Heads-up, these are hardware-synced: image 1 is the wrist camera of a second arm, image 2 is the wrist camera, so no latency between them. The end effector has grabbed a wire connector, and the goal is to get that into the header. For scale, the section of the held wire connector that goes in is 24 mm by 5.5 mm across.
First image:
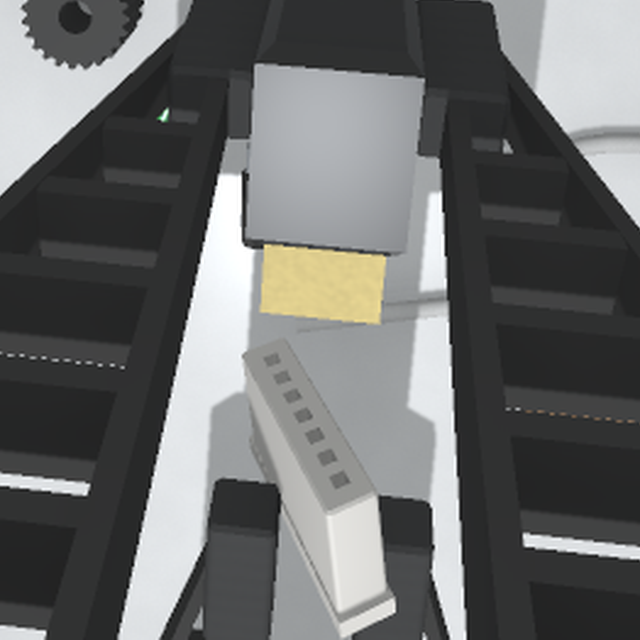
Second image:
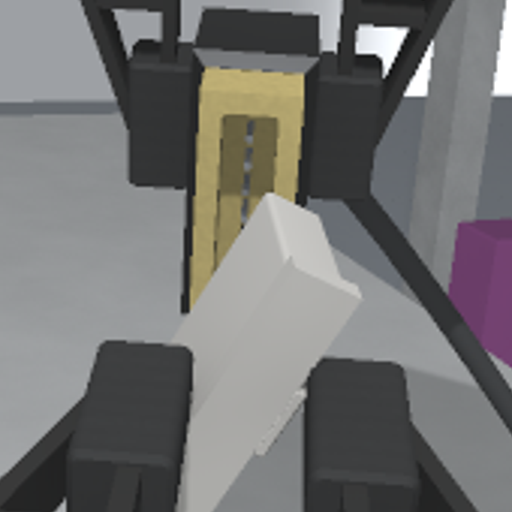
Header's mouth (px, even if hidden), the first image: [326, 221]
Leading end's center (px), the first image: [303, 415]
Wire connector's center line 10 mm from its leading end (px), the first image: [312, 488]
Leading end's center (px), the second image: [223, 311]
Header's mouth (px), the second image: [243, 225]
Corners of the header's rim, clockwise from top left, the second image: [222, 113], [279, 117], [262, 327], [209, 323]
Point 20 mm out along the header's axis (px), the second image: [233, 318]
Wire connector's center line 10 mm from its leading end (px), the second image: [235, 374]
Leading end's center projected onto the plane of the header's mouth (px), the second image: [236, 207]
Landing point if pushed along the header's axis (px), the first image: [317, 232]

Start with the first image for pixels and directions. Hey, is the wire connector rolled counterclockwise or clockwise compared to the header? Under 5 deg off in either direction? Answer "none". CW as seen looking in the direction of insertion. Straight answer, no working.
Clockwise

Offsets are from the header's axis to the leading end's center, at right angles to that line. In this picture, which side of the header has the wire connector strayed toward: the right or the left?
It has strayed toward the left.

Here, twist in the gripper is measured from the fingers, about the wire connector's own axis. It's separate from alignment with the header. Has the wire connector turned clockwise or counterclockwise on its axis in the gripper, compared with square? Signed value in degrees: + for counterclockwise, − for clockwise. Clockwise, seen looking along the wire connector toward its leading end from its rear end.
-27

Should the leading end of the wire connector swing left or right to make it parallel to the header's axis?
Right

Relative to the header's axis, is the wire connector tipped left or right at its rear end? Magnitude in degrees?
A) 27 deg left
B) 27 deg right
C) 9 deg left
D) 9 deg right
D

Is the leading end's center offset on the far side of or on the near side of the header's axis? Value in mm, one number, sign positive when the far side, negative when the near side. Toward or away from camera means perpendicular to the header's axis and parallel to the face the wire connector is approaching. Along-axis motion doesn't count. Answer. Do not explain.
-2.0

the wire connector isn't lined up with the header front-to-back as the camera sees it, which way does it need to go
back, away from the camera

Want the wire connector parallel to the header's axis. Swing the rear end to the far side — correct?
No

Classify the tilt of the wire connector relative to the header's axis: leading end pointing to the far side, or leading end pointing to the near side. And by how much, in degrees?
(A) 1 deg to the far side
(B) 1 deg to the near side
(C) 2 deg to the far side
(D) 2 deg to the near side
D
